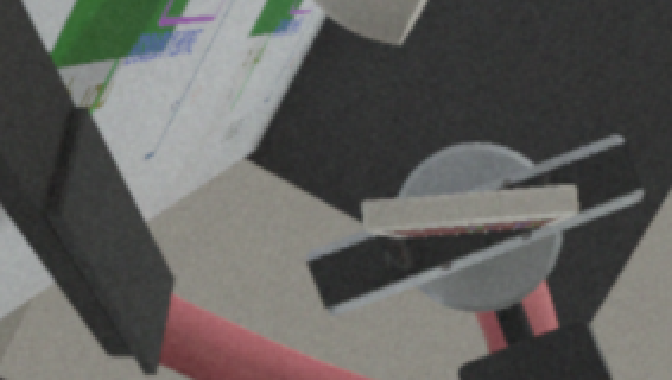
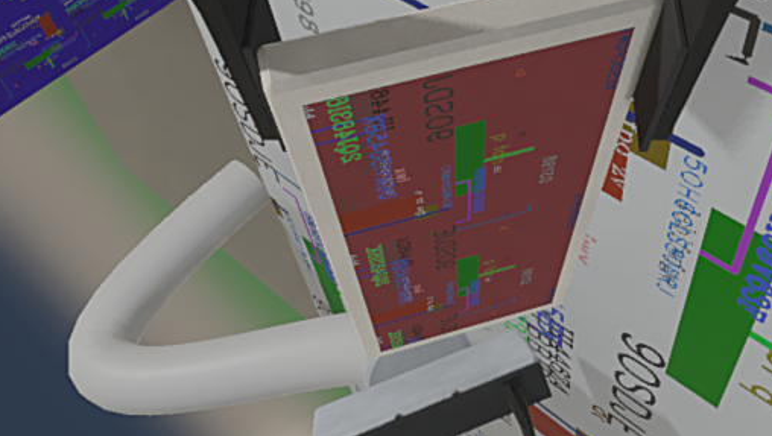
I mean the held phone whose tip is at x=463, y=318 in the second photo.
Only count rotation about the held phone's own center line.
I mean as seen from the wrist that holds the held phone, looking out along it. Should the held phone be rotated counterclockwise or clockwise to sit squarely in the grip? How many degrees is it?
clockwise, 16°
